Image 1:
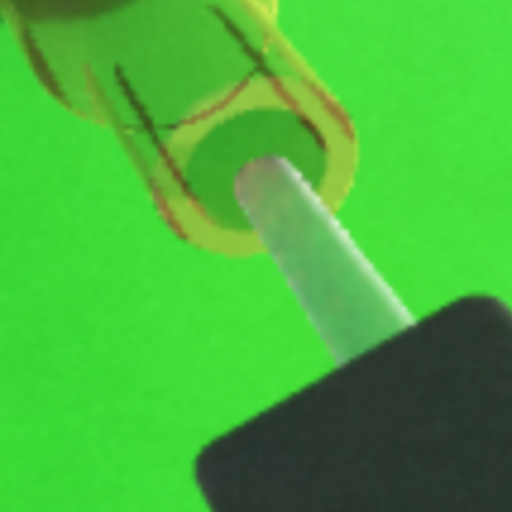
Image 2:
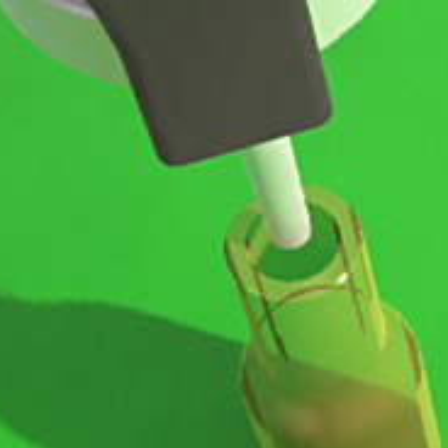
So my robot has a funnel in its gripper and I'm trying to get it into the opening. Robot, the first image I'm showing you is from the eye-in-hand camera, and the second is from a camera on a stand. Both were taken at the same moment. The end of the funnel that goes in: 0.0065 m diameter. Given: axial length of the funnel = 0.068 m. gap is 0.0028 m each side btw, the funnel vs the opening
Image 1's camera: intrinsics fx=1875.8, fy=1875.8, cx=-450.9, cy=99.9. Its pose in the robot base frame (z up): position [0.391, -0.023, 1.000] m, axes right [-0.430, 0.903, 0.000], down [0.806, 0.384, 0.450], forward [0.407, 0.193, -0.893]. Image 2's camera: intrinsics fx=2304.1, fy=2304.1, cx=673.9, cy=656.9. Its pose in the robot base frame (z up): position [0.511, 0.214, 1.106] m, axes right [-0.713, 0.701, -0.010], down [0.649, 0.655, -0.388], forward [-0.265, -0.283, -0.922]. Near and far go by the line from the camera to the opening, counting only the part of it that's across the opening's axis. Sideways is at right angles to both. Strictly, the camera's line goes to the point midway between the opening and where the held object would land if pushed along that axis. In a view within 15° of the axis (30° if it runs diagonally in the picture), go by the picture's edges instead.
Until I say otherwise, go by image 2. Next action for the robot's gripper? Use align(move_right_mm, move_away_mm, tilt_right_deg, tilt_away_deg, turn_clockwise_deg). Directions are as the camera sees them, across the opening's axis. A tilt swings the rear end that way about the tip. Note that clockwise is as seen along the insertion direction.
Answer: align(0.0, 0.0, 0, 0, 0)
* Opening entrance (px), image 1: (256, 170)
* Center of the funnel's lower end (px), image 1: (264, 183)
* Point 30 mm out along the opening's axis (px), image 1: (398, 375)
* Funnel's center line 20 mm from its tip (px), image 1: (356, 314)
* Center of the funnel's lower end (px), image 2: (289, 231)
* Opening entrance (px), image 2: (292, 240)
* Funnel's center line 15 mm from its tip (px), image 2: (269, 160)
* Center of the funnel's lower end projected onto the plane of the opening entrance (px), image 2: (292, 240)
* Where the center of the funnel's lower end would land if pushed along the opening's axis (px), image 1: (256, 170)
